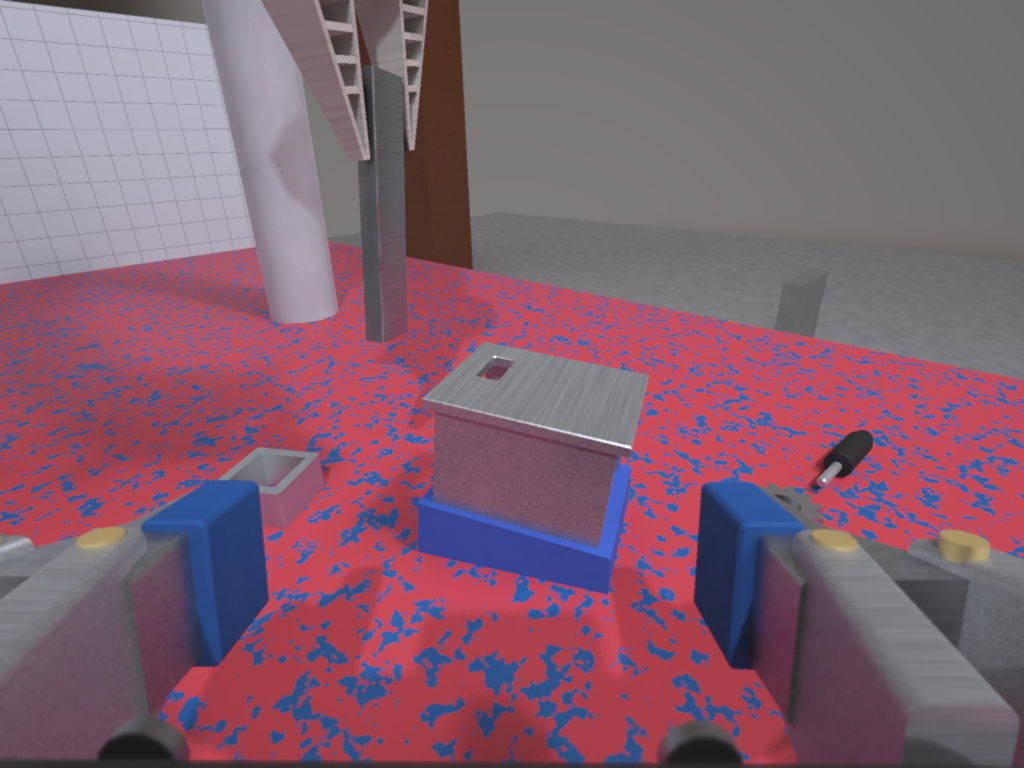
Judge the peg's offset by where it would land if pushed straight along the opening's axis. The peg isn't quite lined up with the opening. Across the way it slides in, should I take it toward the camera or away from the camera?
toward

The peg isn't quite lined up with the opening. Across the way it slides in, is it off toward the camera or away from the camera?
away

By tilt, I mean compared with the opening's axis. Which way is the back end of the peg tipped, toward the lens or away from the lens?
Away from the lens

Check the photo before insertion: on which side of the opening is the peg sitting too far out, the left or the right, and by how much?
The left, 39 mm
